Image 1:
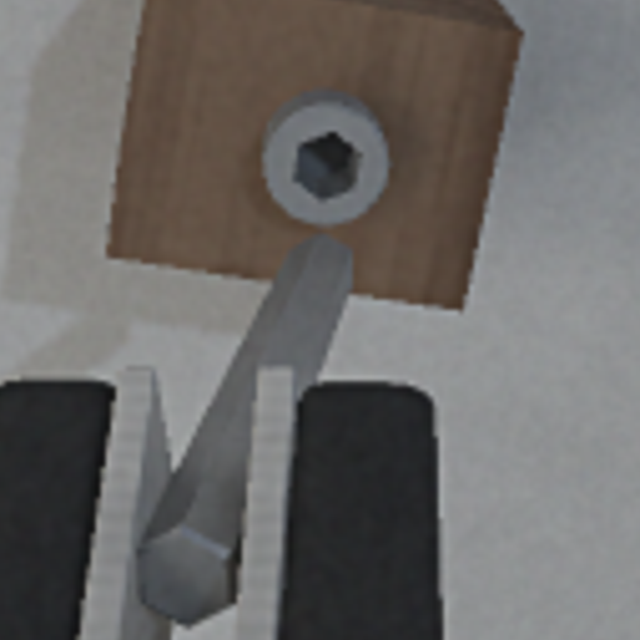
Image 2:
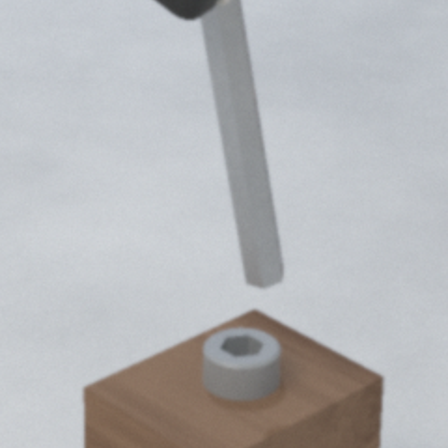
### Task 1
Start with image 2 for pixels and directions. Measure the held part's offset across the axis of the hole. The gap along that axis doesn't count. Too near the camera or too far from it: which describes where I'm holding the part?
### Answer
Too near the camera.

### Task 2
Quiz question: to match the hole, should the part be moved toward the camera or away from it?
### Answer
Away from it

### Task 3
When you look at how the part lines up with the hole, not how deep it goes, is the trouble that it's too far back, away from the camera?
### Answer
No

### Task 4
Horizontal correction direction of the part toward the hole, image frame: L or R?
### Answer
L

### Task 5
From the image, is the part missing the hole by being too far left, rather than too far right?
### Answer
No

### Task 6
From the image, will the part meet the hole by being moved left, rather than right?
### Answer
Yes

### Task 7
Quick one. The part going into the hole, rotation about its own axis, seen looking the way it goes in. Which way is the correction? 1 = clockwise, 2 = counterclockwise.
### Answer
1

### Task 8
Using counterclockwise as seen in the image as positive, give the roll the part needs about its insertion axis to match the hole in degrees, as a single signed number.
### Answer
-12

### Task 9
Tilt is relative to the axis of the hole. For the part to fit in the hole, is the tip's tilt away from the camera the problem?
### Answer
Yes

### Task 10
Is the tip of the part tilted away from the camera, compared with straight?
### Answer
Yes

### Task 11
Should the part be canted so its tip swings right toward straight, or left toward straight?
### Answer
Left

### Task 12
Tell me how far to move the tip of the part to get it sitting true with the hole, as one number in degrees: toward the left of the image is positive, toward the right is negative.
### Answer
9°

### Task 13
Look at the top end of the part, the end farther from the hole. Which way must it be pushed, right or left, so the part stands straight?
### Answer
Right
